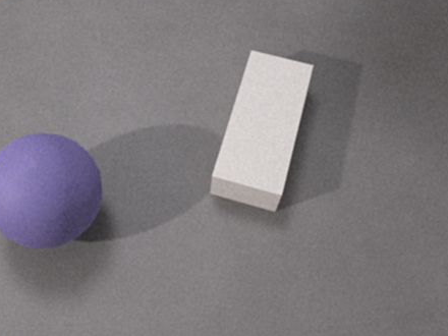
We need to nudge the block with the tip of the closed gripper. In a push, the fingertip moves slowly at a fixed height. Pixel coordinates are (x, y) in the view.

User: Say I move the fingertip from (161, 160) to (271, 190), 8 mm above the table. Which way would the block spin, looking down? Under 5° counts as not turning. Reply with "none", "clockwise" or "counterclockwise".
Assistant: counterclockwise
